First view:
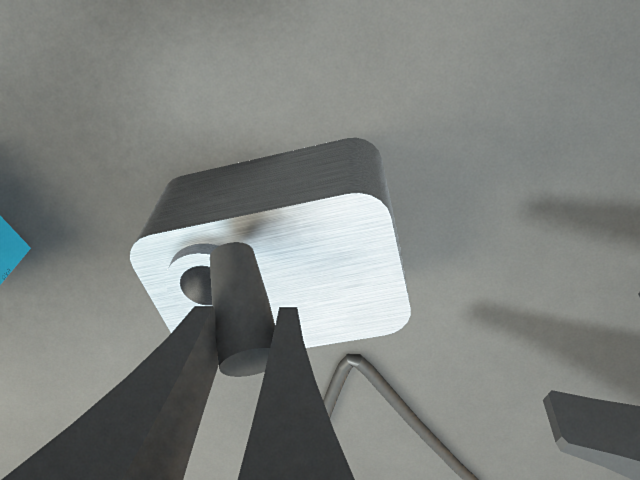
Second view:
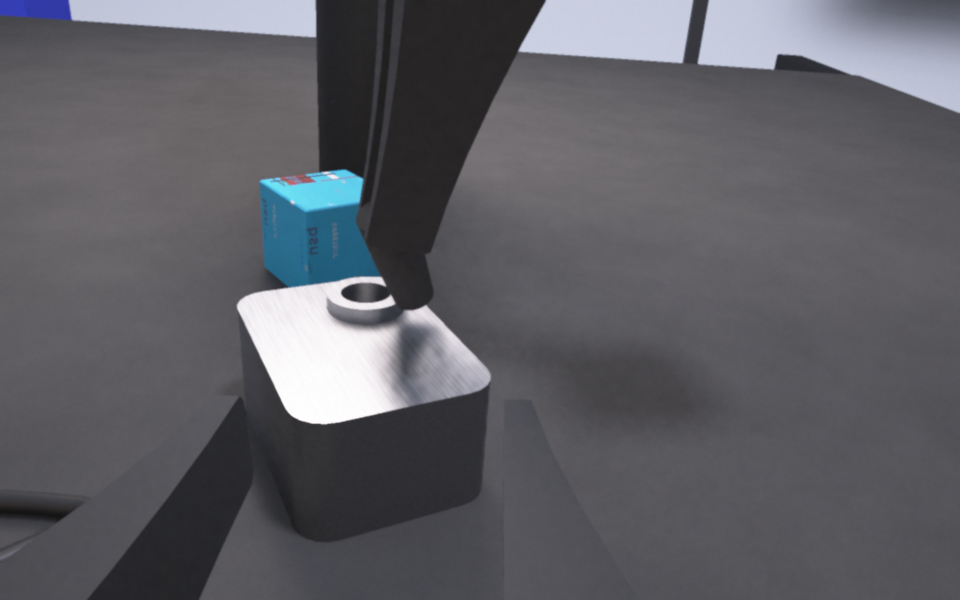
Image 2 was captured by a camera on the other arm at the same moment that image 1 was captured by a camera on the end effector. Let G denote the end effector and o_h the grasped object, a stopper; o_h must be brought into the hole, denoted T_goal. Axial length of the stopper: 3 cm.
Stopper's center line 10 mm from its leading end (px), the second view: [404, 269]
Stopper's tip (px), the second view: [414, 295]
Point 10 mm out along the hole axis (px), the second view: [365, 259]
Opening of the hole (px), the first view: [205, 286]
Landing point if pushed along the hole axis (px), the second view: [413, 304]
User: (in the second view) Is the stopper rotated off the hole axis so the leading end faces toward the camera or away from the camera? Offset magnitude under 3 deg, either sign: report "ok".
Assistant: Away
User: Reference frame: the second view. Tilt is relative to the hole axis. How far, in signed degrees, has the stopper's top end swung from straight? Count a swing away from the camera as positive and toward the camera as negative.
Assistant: -19°
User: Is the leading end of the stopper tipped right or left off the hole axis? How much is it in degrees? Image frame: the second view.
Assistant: 17 deg right
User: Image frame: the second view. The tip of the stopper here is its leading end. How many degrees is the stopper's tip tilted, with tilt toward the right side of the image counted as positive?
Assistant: 17°
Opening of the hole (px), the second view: [366, 292]
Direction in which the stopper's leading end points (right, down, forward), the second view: [0.20, 0.70, 0.69]
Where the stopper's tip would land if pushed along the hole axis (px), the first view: [233, 249]
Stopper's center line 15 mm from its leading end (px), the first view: [241, 306]
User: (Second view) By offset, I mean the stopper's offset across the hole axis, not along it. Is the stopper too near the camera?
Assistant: Yes
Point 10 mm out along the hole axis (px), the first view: [197, 311]
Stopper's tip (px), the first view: [231, 255]
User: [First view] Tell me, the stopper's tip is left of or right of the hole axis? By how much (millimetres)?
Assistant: 4.2 mm right
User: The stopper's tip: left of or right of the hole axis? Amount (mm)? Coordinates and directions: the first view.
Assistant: 4.2 mm right
